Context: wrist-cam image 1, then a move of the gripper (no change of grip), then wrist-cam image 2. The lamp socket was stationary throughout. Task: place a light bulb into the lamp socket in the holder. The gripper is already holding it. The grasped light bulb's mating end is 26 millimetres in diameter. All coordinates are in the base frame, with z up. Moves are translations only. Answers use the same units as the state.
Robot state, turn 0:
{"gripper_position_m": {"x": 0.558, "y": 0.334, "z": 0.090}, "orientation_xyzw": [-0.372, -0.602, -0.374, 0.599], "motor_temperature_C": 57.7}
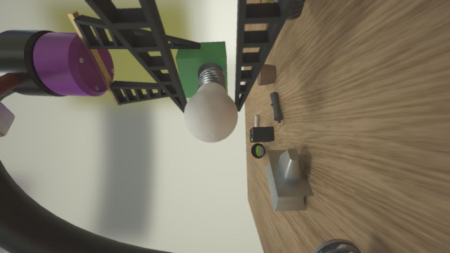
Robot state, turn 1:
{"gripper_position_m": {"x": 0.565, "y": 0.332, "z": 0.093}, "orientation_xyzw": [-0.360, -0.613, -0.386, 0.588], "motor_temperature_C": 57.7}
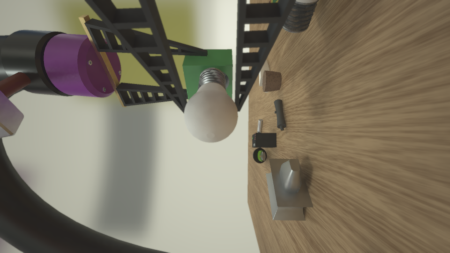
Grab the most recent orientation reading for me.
[-0.360, -0.613, -0.386, 0.588]
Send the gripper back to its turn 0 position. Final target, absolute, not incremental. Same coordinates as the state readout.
{"x": 0.558, "y": 0.334, "z": 0.090}
